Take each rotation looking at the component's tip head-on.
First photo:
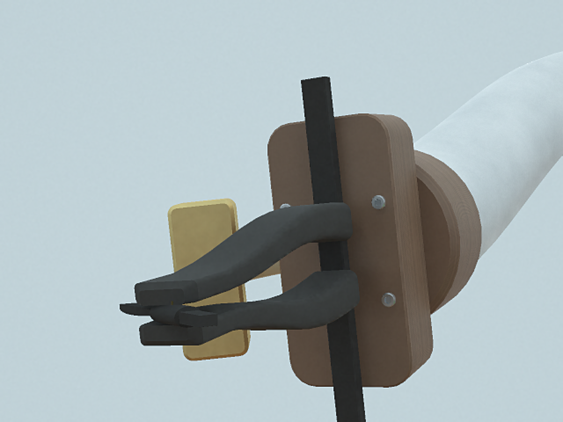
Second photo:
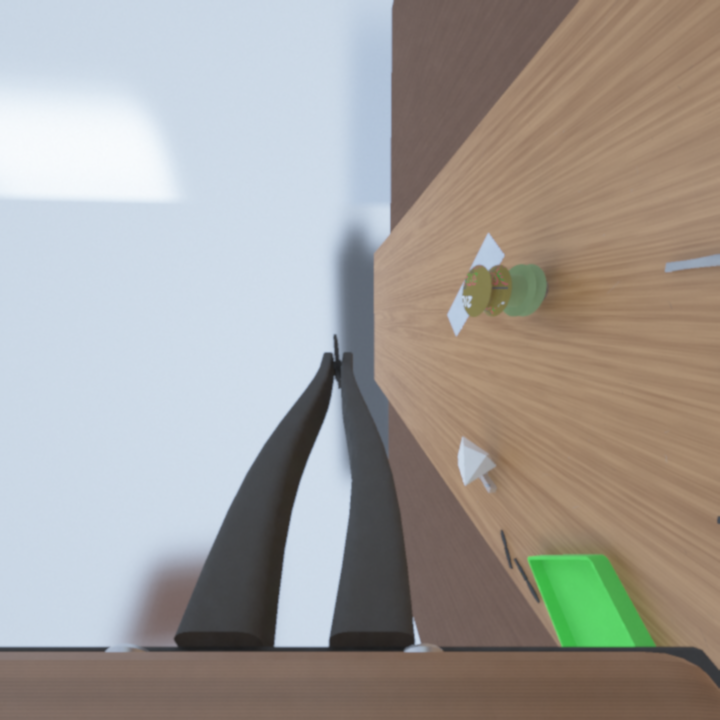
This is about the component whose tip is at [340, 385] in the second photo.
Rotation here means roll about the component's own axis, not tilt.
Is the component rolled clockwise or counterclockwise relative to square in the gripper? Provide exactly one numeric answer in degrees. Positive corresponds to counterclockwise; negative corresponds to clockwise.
-5
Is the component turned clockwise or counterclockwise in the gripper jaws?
clockwise
